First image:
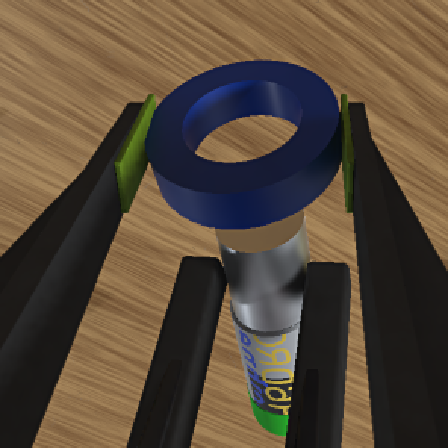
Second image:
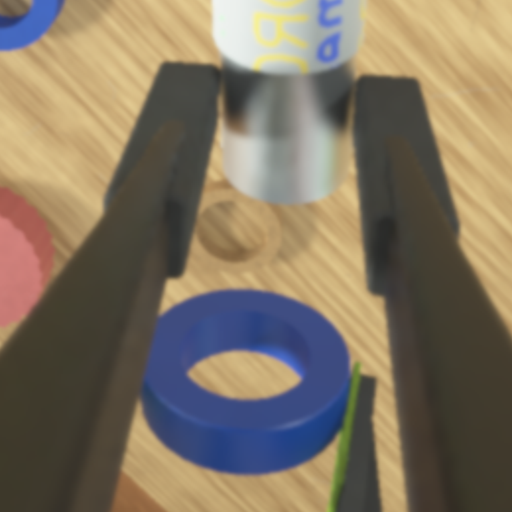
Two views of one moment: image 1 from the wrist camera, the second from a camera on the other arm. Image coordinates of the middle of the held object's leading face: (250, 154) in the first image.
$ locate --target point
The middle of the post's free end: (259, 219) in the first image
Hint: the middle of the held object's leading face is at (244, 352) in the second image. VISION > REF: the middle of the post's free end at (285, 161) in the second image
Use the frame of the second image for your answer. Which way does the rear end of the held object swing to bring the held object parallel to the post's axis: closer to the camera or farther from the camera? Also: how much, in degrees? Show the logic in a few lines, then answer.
Leading end at (244, 352)
10 mm back along its center line: (243, 402)
If it were straight, that would be at (245, 394)
The difference has a component of 8.6 px closer to the camera
At about 5.25 px/mm, that's 8.6 / 5.25 = 1.6 mm
Its rear end leans asin(1.6 / 10) = 9° that way, so its leading end points farther from the camera
Answer: Farther, 9°

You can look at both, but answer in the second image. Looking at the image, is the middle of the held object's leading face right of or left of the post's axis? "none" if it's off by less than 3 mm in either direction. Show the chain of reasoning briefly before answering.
Leading end at (244, 352), post at (285, 161)
Gap along the axis ≈ 26.8 mm
Pushed straight on, it lands at (243, 222)
Its miss has a component of 41.7 px left
Scale that way ≈ 6.88 px/mm
Offset = 41.7 / 6.88 = 6.1 mm
Answer: Left

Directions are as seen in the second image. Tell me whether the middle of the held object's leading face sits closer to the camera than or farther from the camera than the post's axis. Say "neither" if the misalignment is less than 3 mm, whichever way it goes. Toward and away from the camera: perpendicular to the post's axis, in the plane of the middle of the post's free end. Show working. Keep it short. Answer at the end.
The second image: leading end at (244, 352), post at (285, 161)
The first image: leading end at (250, 154), post at (259, 219)
Let g be the gap along the axis, d the offset away from the second image's camera, and s the offset to the right in the second image
s ≈ -6.1 mm
In the second image it looks 29.4 mm out along the axis: 0.77 g - 0.63 d - 0.02 s = 29.4
In the first image it looks 11.1 mm out along the axis: 0.77 g + 0.6 d + 0.24 s = 11.1
Solving: g = 26.9 mm, d = -13.6 mm
Answer: Closer
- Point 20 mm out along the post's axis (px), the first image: (244, 141)
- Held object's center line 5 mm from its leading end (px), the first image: (245, 133)
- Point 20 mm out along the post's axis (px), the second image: (284, 258)
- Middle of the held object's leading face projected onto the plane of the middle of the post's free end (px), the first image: (271, 268)
